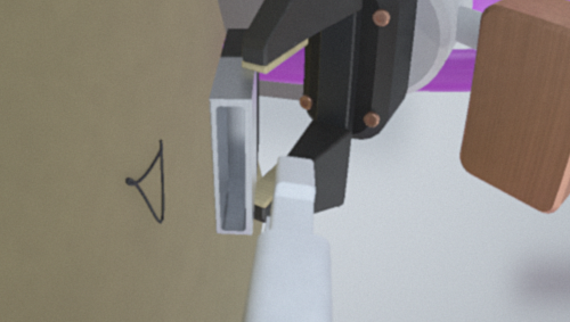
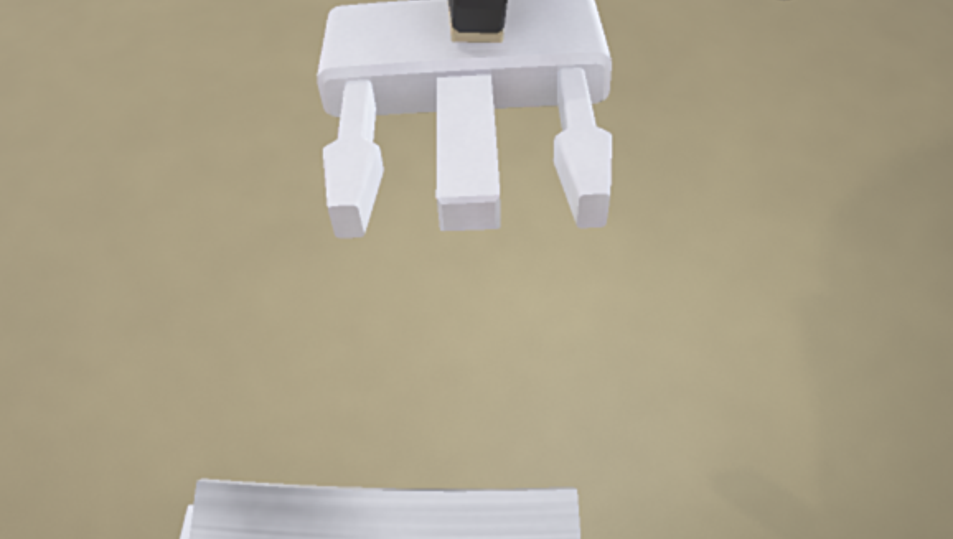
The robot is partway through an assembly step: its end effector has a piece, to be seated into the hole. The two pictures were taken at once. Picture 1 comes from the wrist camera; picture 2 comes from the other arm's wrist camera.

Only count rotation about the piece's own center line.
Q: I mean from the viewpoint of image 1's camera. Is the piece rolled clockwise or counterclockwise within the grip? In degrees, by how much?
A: clockwise, 7.4°
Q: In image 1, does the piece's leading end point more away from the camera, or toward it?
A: away
